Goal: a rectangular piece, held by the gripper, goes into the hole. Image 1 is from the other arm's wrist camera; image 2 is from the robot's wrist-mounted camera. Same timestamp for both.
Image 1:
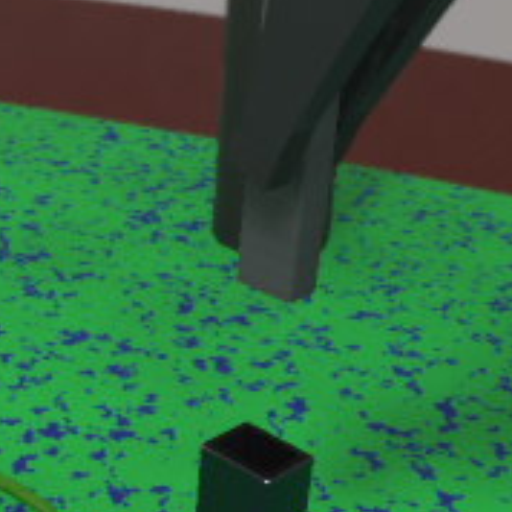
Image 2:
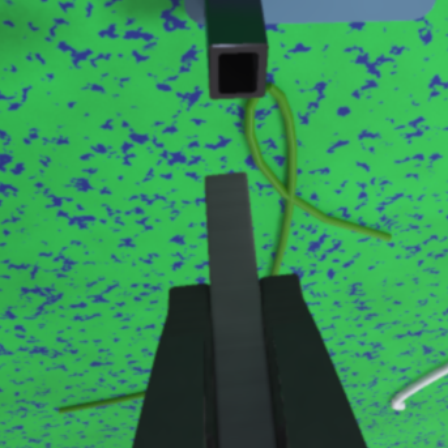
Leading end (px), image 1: (275, 285)
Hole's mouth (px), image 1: (257, 449)
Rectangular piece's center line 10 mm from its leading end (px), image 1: (281, 237)
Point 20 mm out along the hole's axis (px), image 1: (265, 361)
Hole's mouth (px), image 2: (238, 73)
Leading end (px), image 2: (227, 192)
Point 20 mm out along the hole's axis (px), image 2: (244, 134)
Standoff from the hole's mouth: 33.5 mm
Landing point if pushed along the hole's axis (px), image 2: (218, 83)
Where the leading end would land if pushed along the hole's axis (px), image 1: (261, 435)
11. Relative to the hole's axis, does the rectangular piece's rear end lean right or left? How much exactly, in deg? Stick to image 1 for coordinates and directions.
Right, 2°
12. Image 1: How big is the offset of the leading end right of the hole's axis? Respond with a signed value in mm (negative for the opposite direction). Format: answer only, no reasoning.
0.6
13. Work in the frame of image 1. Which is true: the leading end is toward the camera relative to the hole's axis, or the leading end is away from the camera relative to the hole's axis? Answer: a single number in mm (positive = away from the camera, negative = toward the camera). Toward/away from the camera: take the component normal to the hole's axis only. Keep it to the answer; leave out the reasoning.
5.7
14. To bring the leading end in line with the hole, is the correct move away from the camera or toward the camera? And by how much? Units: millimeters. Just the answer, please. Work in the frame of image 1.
Toward, 5.7 mm
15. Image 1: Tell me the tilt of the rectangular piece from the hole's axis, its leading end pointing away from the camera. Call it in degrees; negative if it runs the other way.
1
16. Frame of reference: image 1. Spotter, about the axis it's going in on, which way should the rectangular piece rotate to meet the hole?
Clockwise
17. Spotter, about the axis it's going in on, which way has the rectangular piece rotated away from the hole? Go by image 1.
Counterclockwise
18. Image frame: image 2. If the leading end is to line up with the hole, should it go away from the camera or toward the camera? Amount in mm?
Toward, 2.8 mm
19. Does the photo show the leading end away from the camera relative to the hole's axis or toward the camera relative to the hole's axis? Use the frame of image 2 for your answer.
Away
